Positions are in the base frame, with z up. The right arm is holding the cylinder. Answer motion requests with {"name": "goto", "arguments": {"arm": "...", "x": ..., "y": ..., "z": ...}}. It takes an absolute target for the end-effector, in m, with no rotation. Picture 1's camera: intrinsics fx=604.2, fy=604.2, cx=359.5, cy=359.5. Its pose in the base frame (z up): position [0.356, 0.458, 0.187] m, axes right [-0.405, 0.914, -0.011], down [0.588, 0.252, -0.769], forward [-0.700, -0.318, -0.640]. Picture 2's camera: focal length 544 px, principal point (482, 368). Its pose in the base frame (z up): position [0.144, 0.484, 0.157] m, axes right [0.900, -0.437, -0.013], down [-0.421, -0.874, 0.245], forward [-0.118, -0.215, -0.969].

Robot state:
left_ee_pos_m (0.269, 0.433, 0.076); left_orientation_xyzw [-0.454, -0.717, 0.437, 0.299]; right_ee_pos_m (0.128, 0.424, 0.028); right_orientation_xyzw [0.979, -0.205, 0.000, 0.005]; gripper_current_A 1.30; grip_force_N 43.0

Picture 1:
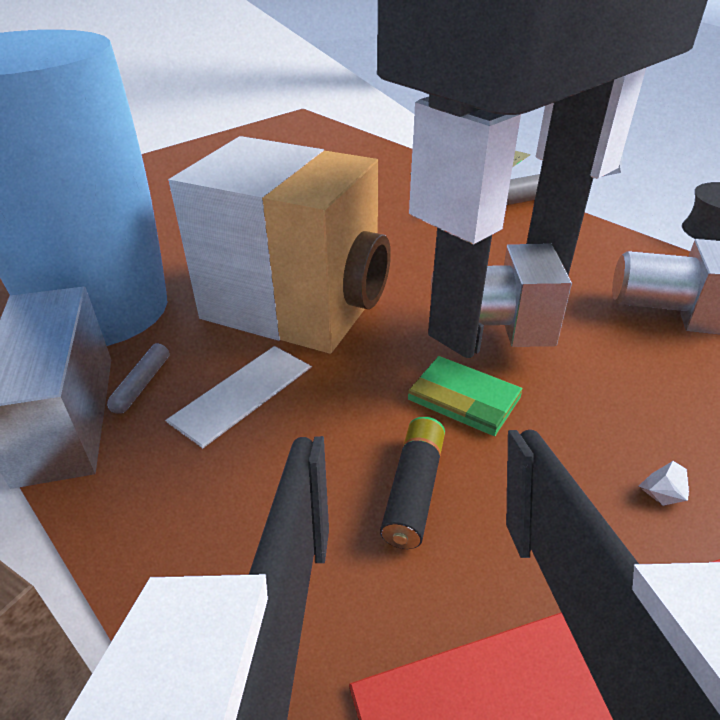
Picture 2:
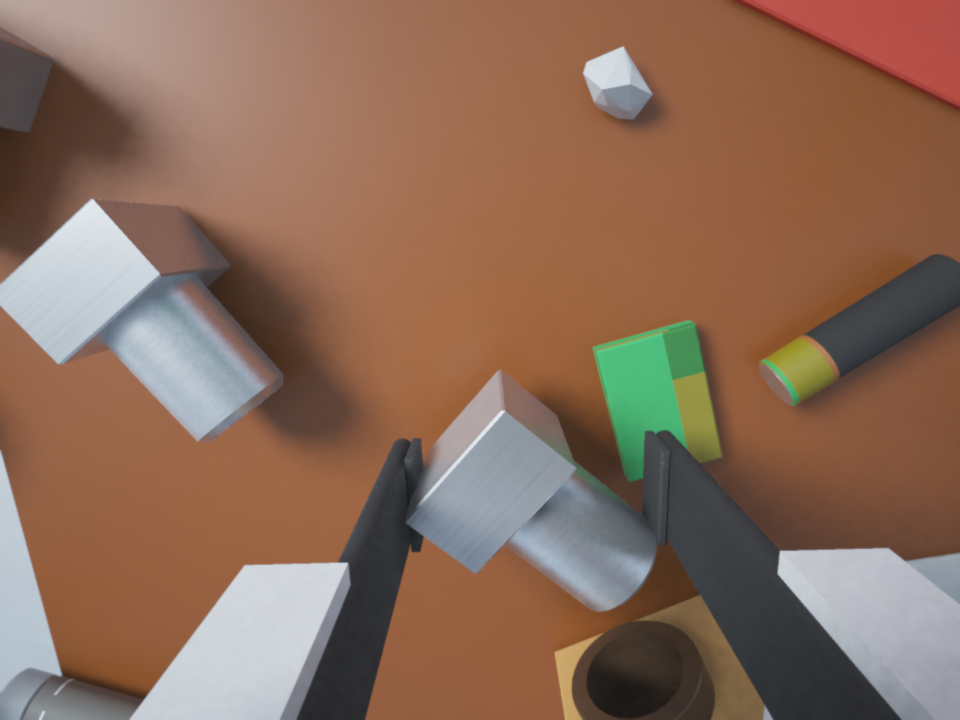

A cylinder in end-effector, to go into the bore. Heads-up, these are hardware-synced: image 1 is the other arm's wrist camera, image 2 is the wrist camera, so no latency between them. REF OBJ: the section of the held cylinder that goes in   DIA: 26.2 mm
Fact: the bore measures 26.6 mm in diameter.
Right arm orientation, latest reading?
[0.979, -0.205, 0.000, 0.005]
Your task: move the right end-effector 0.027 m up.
{"name": "goto", "arguments": {"arm": "right", "x": 0.128, "y": 0.424, "z": 0.055}}
